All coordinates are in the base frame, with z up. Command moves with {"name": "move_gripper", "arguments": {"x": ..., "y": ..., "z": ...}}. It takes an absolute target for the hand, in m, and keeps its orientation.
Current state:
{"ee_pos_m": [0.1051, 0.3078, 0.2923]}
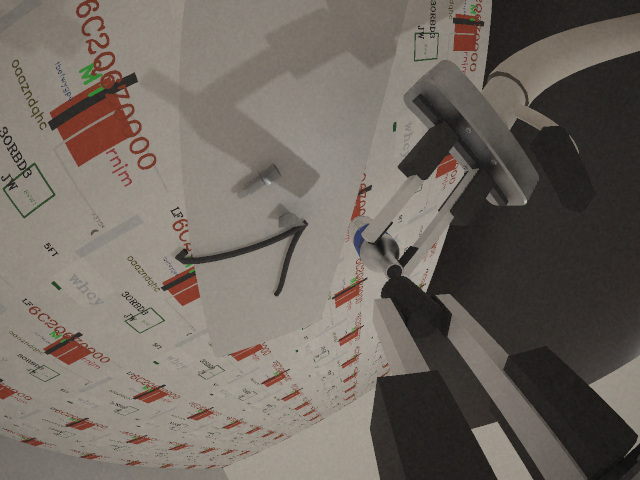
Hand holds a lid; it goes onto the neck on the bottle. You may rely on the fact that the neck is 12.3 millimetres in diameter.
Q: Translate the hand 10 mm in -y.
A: {"name": "move_gripper", "arguments": {"x": 0.1051, "y": 0.2978, "z": 0.2923}}
